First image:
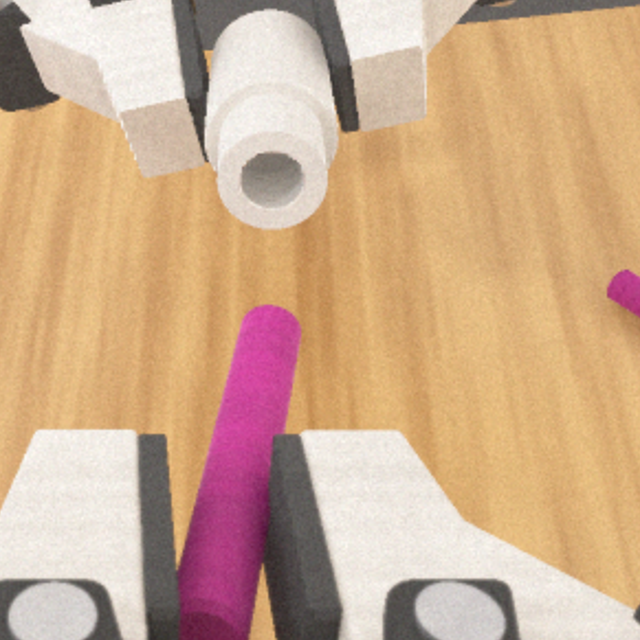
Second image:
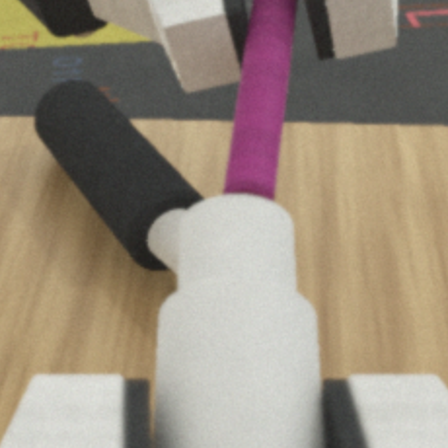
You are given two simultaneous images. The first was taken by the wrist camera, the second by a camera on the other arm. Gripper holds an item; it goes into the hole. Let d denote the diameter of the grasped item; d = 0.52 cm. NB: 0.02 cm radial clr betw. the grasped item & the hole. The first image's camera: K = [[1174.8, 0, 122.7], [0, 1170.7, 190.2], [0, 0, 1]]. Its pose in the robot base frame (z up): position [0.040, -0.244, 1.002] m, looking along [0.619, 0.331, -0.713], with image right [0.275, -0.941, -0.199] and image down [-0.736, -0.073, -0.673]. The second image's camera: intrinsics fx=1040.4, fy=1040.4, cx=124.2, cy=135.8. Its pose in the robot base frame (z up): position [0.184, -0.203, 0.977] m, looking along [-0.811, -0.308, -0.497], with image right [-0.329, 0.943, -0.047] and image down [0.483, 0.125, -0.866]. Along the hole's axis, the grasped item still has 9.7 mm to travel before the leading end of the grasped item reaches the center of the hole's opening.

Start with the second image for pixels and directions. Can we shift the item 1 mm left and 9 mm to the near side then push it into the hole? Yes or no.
No. Tilt the item's back end 7 degrees left, pivoting on its tip. Then make that move, and guide it straight in.
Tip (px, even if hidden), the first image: (271, 327)
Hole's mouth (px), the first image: (272, 181)
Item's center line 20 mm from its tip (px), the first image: (239, 476)
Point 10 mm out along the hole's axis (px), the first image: (273, 234)
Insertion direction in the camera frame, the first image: [0.10, -0.45, 0.89]
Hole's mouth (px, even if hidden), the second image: (236, 228)
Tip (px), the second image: (247, 200)
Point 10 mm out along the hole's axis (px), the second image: (235, 140)
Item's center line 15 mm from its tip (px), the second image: (263, 88)
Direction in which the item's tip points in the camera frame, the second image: [-0.18, 0.78, -0.59]
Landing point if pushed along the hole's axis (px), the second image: (249, 283)
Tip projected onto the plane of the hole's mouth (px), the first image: (270, 270)
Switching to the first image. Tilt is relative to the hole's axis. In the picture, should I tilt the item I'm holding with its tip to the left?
Yes
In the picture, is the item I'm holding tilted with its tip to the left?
No
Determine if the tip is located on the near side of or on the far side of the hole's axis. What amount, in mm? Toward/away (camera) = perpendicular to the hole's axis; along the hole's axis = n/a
9 mm to the far side
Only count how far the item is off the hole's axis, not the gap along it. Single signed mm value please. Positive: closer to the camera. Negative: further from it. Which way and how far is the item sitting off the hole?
-9
